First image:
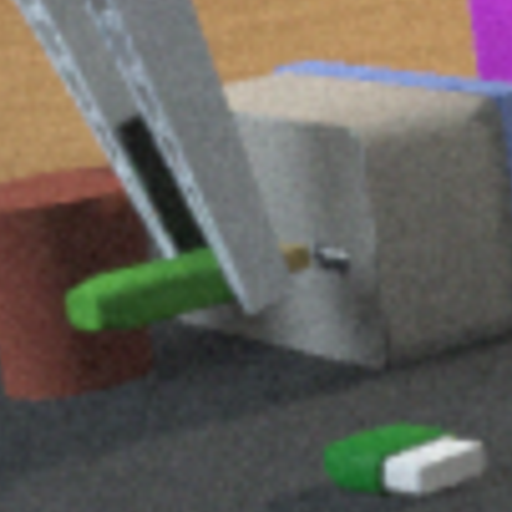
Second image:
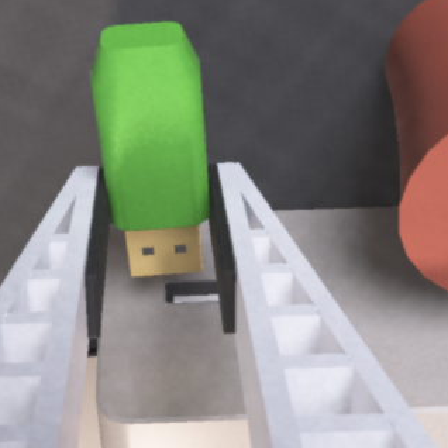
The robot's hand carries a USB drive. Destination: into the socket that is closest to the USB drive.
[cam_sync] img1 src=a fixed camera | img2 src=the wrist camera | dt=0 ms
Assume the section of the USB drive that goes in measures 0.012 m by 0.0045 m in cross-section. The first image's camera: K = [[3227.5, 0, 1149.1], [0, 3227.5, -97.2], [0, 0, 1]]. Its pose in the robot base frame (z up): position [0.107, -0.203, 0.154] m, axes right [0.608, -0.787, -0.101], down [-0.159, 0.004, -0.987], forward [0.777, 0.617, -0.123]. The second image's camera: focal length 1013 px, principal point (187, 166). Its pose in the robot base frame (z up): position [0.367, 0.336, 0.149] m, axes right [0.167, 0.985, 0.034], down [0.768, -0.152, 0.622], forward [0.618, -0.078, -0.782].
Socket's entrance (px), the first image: (331, 258)
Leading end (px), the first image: (294, 254)
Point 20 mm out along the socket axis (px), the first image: (239, 282)
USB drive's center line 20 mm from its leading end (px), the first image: (203, 278)
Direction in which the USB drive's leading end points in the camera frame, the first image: [0.69, -0.16, 0.71]
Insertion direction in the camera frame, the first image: [0.72, -0.16, 0.68]
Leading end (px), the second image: (166, 265)
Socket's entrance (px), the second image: (200, 291)
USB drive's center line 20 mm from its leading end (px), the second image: (156, 173)
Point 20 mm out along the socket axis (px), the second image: (199, 206)
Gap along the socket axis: 10.6 mm
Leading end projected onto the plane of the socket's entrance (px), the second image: (168, 309)
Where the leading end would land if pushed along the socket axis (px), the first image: (343, 241)
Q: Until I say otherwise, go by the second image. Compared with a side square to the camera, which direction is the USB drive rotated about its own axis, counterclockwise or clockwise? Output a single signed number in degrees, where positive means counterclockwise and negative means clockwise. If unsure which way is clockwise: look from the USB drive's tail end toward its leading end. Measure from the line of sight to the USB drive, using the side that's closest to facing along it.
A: -3
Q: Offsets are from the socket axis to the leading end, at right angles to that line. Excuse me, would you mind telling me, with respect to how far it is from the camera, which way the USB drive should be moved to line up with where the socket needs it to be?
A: Farther from the camera
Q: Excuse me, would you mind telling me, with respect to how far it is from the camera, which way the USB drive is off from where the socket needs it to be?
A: Too near the camera
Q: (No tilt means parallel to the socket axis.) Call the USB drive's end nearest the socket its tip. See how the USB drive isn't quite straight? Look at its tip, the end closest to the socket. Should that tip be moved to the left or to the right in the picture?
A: Left
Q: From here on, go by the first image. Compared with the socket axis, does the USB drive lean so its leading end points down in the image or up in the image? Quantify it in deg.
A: 1° up
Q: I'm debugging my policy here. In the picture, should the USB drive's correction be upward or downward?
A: Downward
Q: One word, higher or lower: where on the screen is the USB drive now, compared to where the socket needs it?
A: higher
